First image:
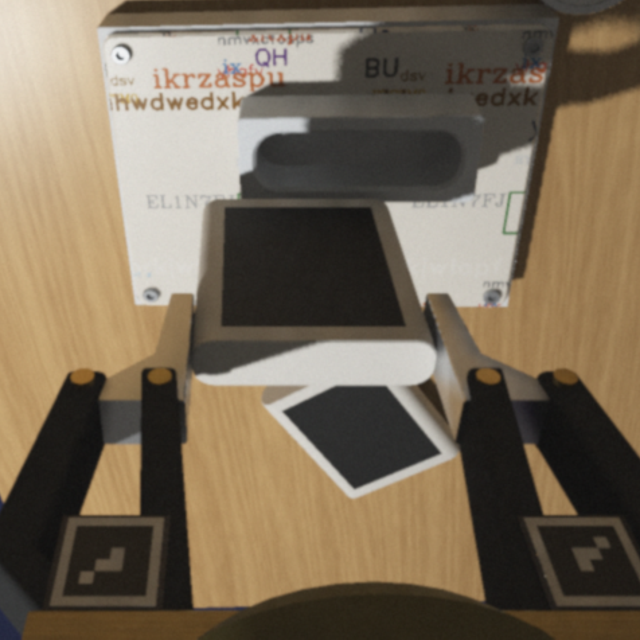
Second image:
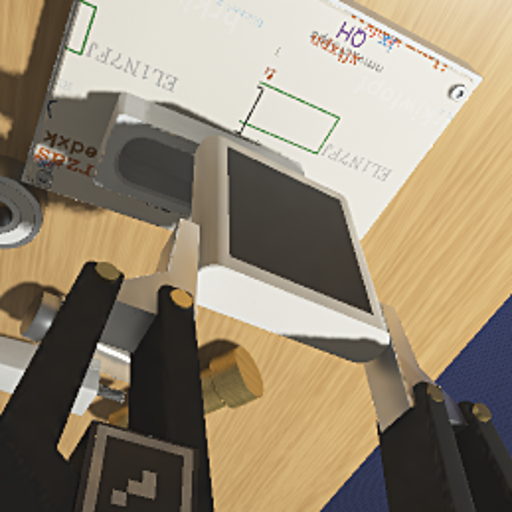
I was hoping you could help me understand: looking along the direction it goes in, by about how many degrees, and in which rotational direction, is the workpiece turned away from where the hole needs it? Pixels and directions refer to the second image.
2.3° clockwise
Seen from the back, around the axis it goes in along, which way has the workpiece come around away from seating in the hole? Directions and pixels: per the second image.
Clockwise
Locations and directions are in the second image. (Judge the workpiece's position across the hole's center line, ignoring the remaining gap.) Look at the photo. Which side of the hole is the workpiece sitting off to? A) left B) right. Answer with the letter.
B
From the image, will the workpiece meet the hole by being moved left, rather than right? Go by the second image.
Yes
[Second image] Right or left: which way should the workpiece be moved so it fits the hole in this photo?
left
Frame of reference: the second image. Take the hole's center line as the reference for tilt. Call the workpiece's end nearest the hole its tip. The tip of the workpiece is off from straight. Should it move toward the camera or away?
toward
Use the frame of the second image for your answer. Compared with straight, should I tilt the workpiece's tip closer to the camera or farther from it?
Closer to the camera.
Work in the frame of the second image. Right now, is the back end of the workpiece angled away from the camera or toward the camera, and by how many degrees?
Toward the camera, 1.8 degrees
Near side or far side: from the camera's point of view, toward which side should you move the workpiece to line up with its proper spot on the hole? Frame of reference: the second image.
Far side
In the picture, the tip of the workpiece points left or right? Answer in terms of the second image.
right
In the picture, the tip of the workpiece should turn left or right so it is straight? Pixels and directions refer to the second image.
left
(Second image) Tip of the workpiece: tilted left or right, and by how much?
Right by 3.2°
